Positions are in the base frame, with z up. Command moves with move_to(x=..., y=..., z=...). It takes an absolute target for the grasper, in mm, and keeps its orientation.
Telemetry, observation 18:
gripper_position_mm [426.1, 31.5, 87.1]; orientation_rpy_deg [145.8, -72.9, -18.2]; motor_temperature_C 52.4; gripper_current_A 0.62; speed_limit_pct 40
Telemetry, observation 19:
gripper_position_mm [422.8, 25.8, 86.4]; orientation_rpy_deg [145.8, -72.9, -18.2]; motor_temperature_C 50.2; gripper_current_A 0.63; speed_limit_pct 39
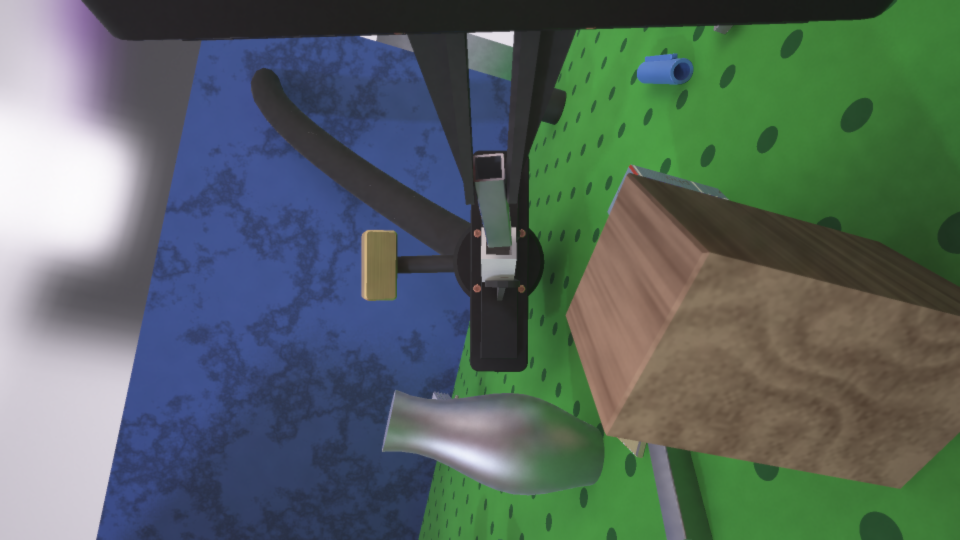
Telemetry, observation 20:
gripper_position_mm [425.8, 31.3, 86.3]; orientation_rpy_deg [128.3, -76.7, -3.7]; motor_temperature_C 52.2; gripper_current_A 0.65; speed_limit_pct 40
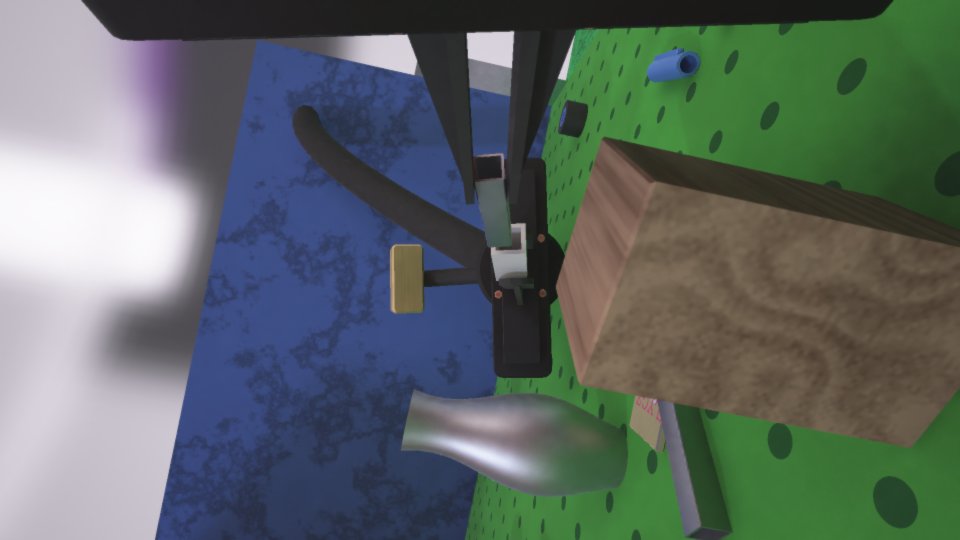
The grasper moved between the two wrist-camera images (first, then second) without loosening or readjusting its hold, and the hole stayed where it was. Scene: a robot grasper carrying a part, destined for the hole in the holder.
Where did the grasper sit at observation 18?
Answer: [426.1, 31.5, 87.1]

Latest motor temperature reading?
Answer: 52.2 C
